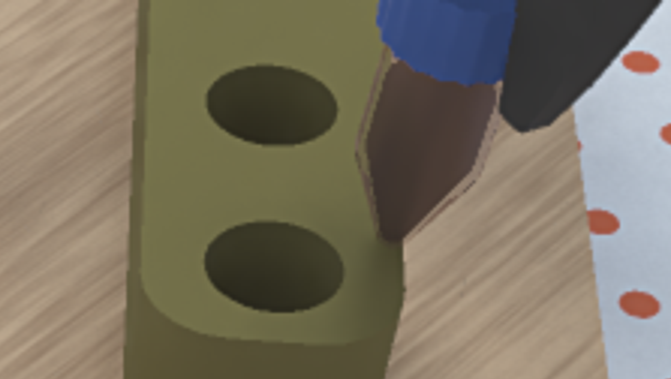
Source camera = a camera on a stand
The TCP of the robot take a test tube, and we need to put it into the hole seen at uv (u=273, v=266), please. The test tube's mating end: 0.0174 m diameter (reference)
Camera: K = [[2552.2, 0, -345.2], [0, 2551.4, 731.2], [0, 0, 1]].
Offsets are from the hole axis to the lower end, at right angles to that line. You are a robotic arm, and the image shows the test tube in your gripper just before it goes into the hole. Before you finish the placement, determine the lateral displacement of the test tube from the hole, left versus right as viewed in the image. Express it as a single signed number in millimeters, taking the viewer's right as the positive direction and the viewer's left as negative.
+15.0 mm
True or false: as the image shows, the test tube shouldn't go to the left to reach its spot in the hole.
False
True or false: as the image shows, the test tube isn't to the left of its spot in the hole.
True
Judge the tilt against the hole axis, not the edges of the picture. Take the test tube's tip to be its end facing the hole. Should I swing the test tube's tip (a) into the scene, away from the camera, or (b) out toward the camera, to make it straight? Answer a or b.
b
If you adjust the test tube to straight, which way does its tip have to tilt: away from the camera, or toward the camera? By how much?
Toward the camera, 4 degrees
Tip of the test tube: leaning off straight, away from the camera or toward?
Away
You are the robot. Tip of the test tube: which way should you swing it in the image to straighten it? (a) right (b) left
a
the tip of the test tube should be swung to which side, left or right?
right
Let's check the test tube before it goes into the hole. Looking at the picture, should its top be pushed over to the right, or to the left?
Left
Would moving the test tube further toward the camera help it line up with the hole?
Yes
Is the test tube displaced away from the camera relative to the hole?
Yes
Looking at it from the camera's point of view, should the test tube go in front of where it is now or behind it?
front
